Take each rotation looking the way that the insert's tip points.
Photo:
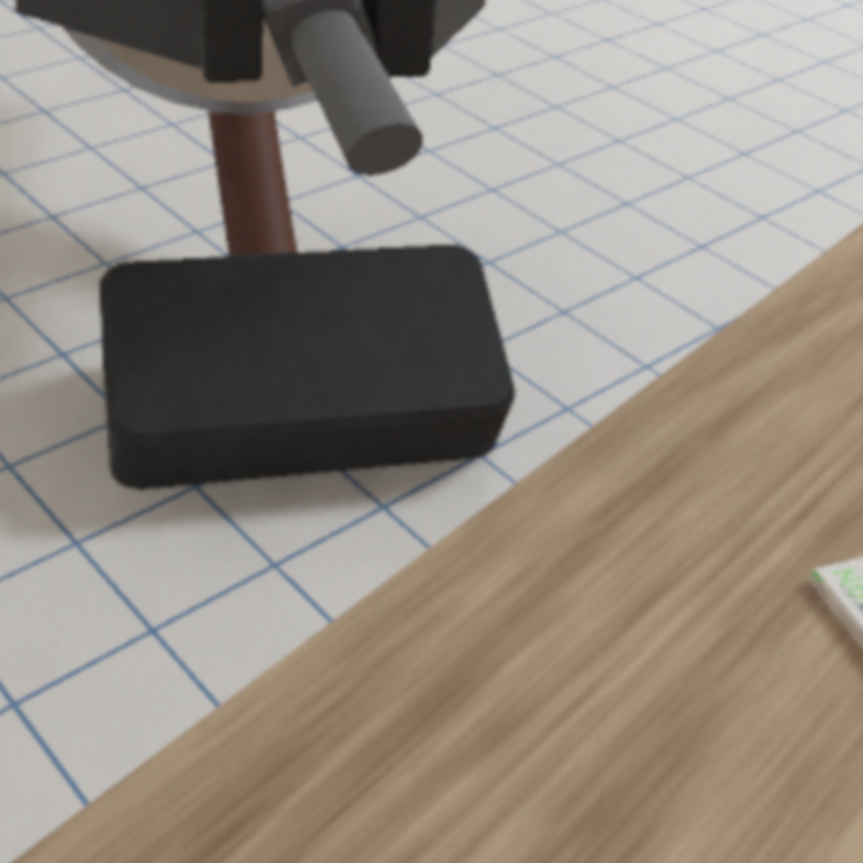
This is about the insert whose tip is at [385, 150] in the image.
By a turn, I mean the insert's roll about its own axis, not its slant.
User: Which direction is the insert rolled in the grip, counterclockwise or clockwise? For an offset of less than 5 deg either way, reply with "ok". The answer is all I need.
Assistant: clockwise
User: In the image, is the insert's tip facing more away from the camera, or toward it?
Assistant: toward
